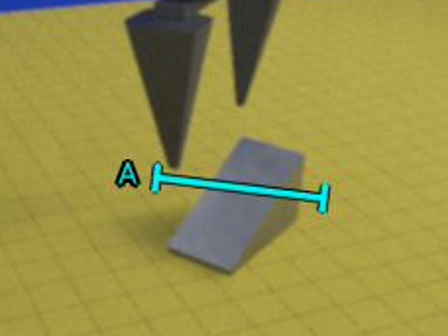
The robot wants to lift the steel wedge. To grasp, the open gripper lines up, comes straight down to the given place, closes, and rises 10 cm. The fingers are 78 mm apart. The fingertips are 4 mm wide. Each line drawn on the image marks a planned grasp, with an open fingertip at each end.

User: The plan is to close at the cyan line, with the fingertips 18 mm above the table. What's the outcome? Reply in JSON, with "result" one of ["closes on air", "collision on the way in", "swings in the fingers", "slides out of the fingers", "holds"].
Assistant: {"result": "holds"}
